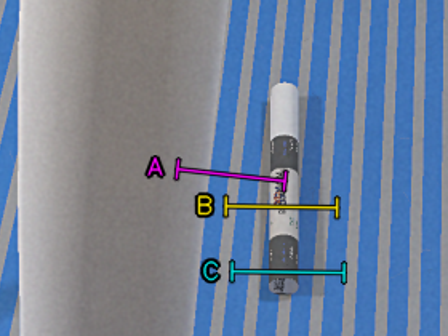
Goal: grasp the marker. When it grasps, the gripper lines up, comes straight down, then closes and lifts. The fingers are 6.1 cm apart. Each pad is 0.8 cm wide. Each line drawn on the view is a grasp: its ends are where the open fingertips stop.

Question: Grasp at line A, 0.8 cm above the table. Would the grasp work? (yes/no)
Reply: no
